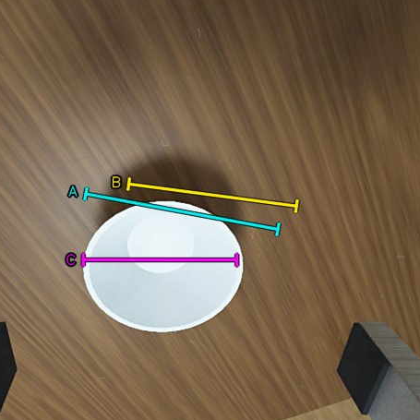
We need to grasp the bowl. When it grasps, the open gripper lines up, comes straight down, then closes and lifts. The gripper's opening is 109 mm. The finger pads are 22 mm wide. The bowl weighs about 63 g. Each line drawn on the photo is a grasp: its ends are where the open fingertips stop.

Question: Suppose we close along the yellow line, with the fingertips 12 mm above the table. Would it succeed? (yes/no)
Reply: no
